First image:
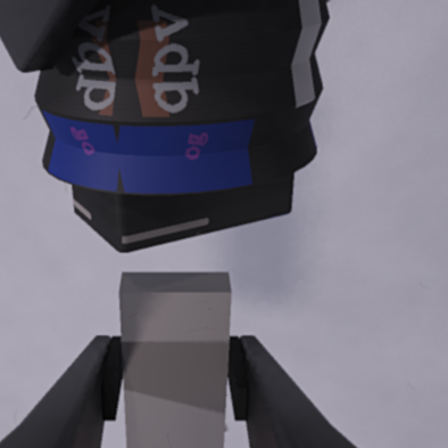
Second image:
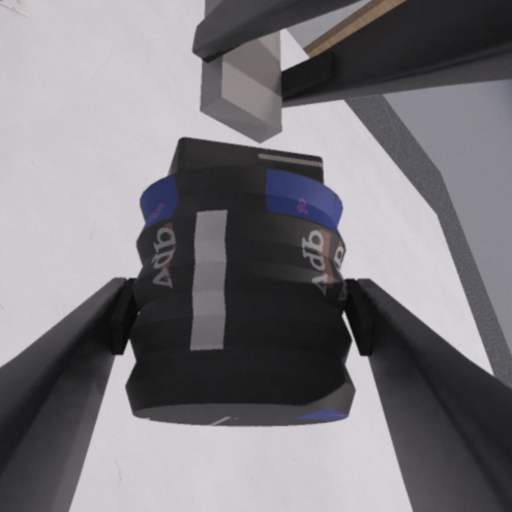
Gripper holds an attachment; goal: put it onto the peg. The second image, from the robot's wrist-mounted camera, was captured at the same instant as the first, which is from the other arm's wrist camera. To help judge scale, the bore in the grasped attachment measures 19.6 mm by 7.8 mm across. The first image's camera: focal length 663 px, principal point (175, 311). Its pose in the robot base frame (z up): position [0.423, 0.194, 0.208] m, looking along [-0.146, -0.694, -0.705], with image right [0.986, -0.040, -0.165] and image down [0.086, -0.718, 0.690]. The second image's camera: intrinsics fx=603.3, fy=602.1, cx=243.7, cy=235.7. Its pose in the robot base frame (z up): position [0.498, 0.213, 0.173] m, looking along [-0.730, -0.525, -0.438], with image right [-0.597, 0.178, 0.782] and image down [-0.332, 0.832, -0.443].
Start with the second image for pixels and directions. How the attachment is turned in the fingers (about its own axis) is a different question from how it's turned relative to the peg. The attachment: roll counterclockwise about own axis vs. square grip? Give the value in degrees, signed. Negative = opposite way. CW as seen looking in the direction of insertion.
-15

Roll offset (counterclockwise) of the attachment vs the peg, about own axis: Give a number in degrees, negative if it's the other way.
29

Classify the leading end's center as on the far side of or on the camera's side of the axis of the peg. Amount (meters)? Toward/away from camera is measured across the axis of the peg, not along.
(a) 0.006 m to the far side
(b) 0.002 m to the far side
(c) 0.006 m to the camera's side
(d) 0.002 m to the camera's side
d

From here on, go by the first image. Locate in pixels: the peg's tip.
(175, 281)

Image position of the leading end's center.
(182, 212)

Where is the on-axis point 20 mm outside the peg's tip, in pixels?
(175, 171)

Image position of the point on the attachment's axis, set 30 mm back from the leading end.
(180, 11)

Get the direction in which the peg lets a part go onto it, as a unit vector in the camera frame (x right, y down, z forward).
[0.00, 0.86, 0.51]

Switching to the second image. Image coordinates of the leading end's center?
(242, 168)

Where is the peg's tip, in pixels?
(241, 121)

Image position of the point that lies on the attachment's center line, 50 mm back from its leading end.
(241, 401)

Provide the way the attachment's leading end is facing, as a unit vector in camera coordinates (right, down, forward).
[0.00, -0.92, 0.40]

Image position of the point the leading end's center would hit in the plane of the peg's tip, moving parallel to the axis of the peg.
(243, 116)

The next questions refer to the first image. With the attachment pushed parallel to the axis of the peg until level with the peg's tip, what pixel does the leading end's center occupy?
(182, 286)
